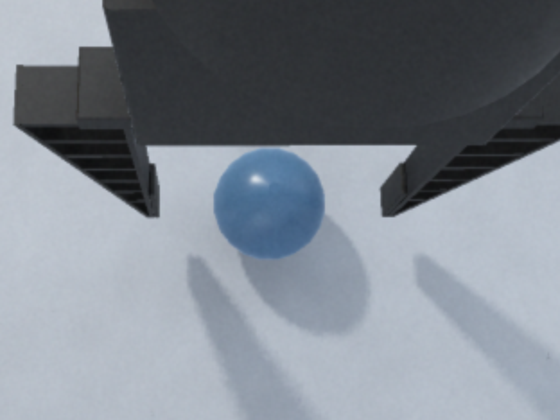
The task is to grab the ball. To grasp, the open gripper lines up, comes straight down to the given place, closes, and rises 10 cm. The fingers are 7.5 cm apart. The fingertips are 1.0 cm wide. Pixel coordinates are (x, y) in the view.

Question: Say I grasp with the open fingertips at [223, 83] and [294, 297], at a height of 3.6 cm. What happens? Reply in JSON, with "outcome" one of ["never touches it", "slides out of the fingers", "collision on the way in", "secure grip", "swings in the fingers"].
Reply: {"outcome": "slides out of the fingers"}
